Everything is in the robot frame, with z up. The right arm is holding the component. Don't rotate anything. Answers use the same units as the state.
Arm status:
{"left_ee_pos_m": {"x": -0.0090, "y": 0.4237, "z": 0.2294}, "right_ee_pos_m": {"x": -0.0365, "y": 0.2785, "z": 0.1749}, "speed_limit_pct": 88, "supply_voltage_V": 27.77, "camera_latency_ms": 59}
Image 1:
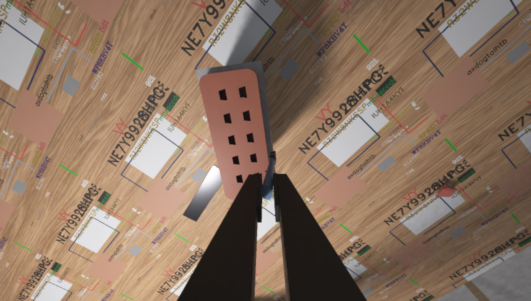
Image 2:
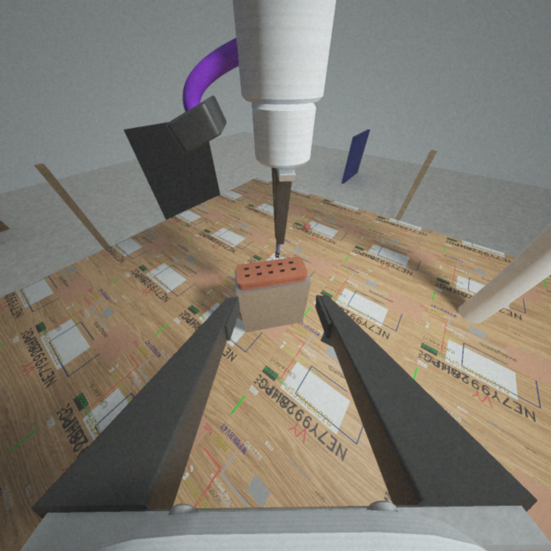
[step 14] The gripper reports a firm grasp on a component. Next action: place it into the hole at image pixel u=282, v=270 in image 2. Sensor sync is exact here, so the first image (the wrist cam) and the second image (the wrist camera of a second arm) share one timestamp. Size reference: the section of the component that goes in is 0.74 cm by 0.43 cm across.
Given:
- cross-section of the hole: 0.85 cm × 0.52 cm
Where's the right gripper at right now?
{"x": -0.0365, "y": 0.2785, "z": 0.1749}
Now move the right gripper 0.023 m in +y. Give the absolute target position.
{"x": -0.0365, "y": 0.3015, "z": 0.1749}
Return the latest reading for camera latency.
59 ms
